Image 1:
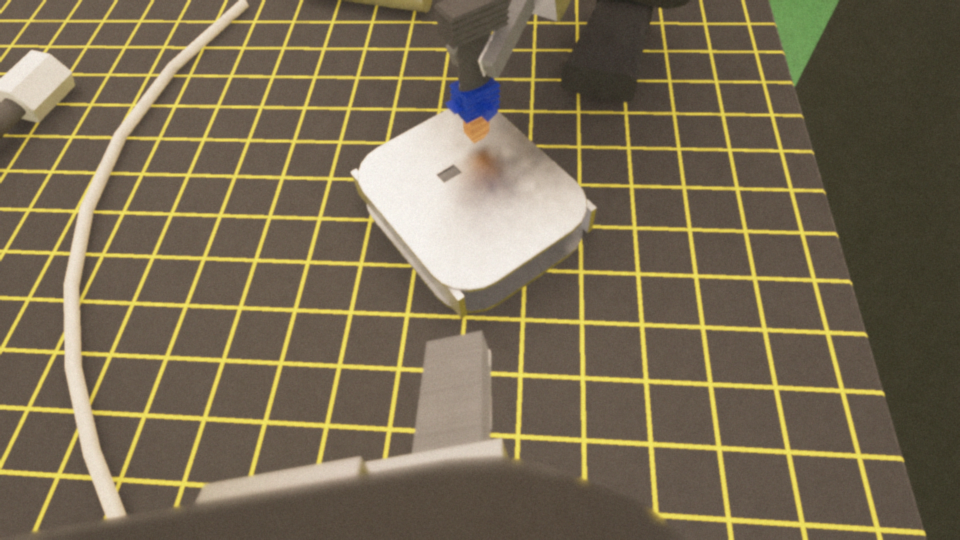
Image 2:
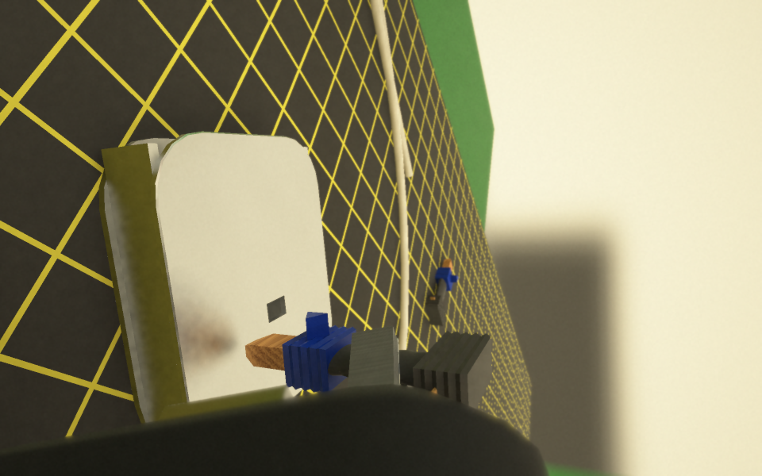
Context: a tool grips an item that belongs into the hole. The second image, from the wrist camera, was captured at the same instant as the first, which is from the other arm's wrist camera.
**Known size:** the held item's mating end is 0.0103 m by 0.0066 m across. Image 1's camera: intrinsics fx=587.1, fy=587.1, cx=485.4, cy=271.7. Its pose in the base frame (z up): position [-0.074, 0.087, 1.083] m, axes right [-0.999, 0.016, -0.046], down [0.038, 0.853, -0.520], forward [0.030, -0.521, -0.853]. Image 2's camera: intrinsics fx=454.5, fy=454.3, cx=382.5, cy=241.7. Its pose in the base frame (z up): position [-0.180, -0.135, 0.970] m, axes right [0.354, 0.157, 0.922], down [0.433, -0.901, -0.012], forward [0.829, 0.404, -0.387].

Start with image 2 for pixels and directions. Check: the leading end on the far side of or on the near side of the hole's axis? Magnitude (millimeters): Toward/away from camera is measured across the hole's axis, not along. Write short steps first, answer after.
Image 2: leading end at (251, 347), hole at (276, 308)
Image 1: leading end at (476, 139), hole at (448, 173)
Let g be the gap along the axis, d the offset away from image 2's camera, and s the offset downward in image 2
s ≈ 13.2 mm
In image 2 it looks -6.5 mm out along the axis: 0.81 g + 0.58 d - 0.03 s = -6.5
In image 1 it looks 15.5 mm across the axis (right is positive): -0.99 d - 0.1 s = 15.5
Solving: g = 4.6 mm, d = -17.0 mm
So: near side, 17.0 mm
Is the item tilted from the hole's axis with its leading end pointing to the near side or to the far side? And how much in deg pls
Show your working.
If it were straight, the item would be seen about 52° from end-on
It's seen about 50° from end-on
Its back end leans 52 - 50 = 2° to the near side, so its leading end points to the far side
So: far side, 2 degrees
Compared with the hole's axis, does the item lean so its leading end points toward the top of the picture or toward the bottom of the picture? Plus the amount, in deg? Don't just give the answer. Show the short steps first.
Leading end at (251, 347)
50 mm back along its center line: (400, 366)
If it were straight, that would be at (403, 362)
The difference has a component of 3.5 px toward the bottom of the picture
At about 3.89 px/mm, that's 3.5 / 3.89 = 0.9 mm
Its back end leans asin(0.9 / 50) = 1° that way, so its leading end points toward the top of the picture
So: up, 1 degree
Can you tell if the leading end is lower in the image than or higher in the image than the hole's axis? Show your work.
Leading end at (251, 347), hole at (276, 308)
Gap along the axis ≈ 4.6 mm
Pushed straight in, it lands at (239, 346)
Its miss has a component of 40.4 px toward the bottom of the picture
Scale that way ≈ 3.06 px/mm
Offset = 40.4 / 3.06 = 13.2 mm
So: lower
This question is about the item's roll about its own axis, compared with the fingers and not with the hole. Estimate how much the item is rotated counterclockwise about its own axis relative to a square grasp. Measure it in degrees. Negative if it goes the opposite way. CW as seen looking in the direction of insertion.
-27
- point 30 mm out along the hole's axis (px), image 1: (441, 126)
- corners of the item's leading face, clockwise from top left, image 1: (469, 139), (479, 134), (483, 138), (474, 143)
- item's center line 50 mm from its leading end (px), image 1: (473, 48)
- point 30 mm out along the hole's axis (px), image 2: (352, 312)
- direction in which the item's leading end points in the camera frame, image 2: [-0.90, 0.00, 0.43]
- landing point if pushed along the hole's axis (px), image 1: (477, 145)
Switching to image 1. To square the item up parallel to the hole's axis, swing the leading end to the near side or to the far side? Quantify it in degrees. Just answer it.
far side, 1 degree
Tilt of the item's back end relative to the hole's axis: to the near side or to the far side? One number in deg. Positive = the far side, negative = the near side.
1
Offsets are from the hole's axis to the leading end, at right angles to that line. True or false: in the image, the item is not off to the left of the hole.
True
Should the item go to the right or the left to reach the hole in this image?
The left
